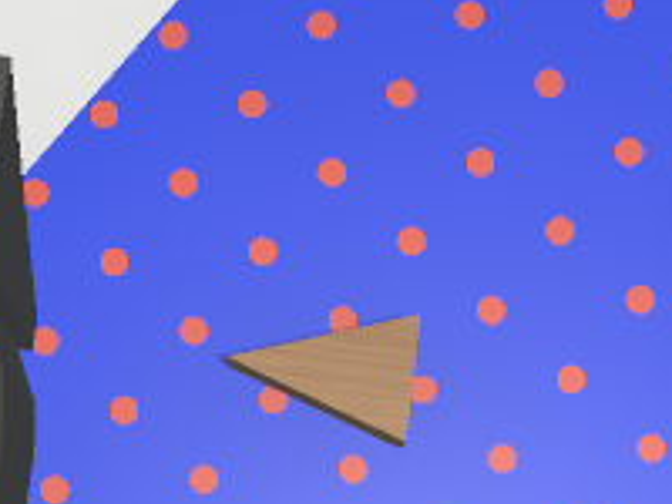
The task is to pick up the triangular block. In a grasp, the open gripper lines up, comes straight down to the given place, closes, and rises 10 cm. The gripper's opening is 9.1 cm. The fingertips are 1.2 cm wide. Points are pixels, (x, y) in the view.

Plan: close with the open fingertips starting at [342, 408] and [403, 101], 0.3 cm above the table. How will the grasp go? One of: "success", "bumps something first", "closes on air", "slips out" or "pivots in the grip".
bumps something first
